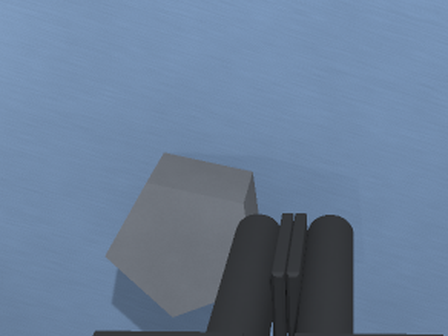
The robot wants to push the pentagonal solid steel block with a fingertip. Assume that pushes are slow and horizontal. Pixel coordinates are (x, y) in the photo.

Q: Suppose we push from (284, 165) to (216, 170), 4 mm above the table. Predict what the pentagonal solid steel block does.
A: It slides, and turns counterclockwise by about 30° (seen from above).
